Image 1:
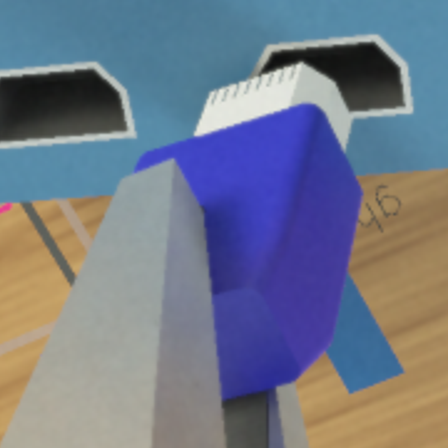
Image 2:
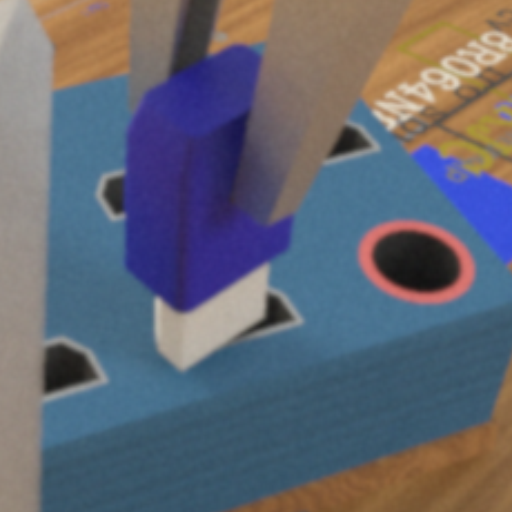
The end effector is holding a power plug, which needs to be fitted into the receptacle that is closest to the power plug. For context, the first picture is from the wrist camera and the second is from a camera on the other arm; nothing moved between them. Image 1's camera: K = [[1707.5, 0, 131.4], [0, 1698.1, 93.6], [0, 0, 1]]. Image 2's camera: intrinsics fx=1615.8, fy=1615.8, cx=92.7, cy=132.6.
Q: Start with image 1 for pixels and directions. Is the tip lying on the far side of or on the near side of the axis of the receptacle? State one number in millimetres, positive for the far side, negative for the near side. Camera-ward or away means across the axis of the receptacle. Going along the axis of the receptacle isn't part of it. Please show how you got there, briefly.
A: Image 1: tip at (271, 108), receptacle at (328, 80)
Image 2: tip at (203, 327), receptacle at (235, 314)
Let g be the gap along the axis, d the offset away from image 1's camera, and s the offset to the right in image 1
s ≈ -6.2 mm
In image 1 it looks 4.2 mm out along the axis: 0.47 g + 0.88 d + 0.03 s = 4.2
In image 2 it looks -2.8 mm out along the axis: 0.69 g - 0.68 d + 0.24 s = -2.8
Solving: g = 2.0 mm, d = 3.9 mm
Answer: 3.9
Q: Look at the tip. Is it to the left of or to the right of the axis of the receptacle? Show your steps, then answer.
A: Tip at (271, 108), receptacle at (328, 80)
Gap along the axis ≈ 1.9 mm
Pushed straight in, it lands at (273, 100)
Its miss has a component of 51.4 px left
Scale that way ≈ 8.34 px/mm
Offset = 51.4 / 8.34 = 6.2 mm
Answer: Left
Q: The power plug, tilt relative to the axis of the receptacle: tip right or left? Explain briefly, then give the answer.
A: Tip at (271, 108)
30 mm back along its center line: (227, 245)
If it were straight, that would be at (247, 244)
The difference has a component of 19.4 px left
At about 9.54 px/mm, that's 19.4 / 9.54 = 2.0 mm
Its rear end leans asin(2.0 / 30) = 4° that way, so its tip points right
Answer: Right
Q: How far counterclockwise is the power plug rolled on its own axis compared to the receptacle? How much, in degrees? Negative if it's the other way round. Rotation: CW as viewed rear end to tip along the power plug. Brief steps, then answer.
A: Across its tip, its midline runs from (208, 128) to (337, 87)
Matched to the receptacle, that would run from (202, 111) to (342, 104)
So it's rolled about 16° counterclockwise
Answer: 16
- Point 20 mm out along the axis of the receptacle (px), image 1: (317, 164)
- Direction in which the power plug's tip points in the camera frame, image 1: [0.22, -0.48, 0.85]
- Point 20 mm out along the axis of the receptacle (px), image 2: (250, 223)
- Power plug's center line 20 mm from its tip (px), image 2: (209, 238)
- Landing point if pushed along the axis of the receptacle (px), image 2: (202, 335)
